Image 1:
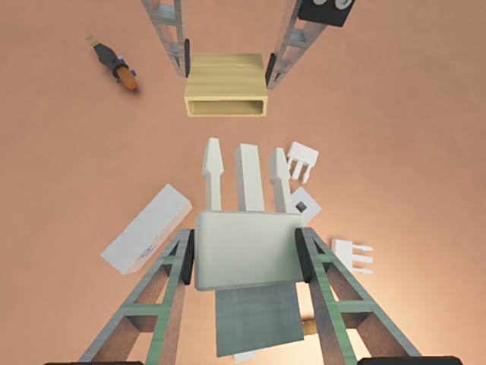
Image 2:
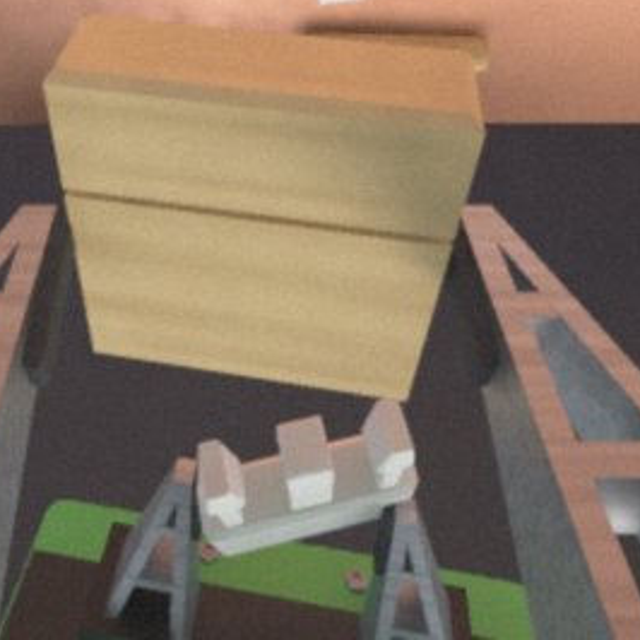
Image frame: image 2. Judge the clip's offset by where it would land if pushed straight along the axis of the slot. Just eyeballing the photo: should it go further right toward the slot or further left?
It should go further left.
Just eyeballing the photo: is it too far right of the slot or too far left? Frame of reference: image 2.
It's too far right.
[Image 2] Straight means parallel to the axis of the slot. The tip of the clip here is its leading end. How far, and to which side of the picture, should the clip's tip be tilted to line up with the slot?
3.7° to the right
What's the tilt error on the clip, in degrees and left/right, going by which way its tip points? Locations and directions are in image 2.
3.7° left
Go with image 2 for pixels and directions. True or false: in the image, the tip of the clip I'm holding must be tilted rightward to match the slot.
True
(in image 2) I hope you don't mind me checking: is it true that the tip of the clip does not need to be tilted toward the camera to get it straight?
Yes
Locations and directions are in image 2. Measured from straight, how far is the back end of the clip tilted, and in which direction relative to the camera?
13.8°, away from the camera
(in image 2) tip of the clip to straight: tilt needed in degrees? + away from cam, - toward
+13.8°
